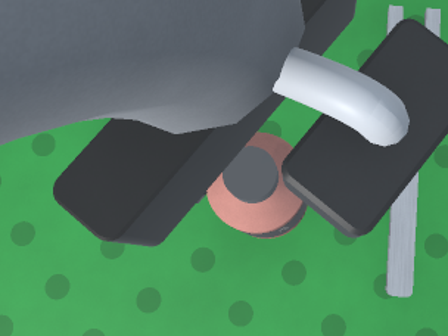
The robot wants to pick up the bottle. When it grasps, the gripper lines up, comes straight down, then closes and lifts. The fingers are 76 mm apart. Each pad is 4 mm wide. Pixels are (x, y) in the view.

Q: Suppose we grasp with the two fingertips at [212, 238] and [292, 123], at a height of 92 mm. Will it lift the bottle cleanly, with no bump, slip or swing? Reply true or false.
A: true
